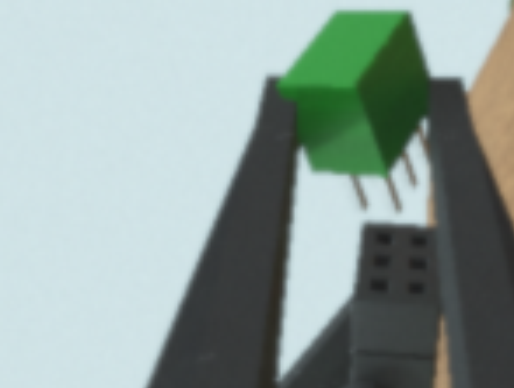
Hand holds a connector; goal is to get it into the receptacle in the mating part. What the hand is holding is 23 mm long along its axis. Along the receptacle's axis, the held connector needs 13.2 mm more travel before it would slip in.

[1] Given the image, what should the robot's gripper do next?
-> Tilt the connector's tail end 18° right and 2° away from the camera, pivoting on its tip. Twist it 21° counterclockwise, as seen from its tail end. Move the connector 1.6 mm right. Then slide it straight in.

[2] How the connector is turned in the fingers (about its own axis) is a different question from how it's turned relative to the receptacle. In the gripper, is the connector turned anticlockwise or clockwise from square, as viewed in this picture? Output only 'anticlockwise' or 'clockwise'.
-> clockwise

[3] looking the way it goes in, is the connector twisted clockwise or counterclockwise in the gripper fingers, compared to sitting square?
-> clockwise
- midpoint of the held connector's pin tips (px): (393,184)
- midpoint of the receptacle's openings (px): (400,261)
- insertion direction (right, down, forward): [-0.06, 0.86, 0.51]
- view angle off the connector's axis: 54°
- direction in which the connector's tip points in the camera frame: [0.26, 0.82, 0.51]
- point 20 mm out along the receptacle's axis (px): (408,144)
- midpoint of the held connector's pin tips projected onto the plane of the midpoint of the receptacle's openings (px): (389,260)
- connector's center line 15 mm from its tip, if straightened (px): (399,89)
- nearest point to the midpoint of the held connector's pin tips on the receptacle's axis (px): (405,186)
